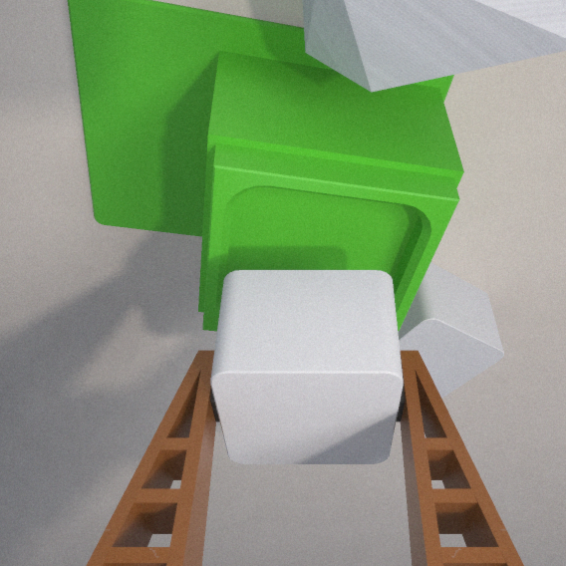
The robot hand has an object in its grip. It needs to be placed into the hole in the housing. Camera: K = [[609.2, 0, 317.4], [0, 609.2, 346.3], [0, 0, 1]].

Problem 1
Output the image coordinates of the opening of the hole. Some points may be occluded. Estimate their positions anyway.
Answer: (317, 272)

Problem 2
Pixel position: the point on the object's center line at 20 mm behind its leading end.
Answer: (308, 386)

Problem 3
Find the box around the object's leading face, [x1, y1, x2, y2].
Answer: [221, 269, 394, 370]

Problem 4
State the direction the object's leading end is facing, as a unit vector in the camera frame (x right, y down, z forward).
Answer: [0.00, -0.78, 0.62]

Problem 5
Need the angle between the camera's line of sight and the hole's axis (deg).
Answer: 45

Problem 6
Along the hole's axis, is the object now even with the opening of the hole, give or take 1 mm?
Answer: no

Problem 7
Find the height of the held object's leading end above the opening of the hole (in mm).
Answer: 13.3

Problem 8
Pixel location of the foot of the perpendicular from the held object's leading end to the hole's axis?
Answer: (319, 309)

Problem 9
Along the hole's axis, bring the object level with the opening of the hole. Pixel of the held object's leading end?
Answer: (307, 288)

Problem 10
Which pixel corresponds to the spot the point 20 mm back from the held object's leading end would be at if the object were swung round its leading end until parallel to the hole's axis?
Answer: (310, 387)

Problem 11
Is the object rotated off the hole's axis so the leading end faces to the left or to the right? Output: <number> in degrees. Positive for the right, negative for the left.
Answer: +2

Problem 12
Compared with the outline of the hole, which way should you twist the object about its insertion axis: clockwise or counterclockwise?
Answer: Twist it clockwise.

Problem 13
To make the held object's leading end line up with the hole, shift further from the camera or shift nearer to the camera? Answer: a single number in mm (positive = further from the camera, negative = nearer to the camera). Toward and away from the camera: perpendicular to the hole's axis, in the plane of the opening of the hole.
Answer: -6.3

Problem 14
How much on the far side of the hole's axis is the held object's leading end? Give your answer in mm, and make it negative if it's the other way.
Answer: +6.3

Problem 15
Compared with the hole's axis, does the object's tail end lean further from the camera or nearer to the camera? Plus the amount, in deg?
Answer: 0°
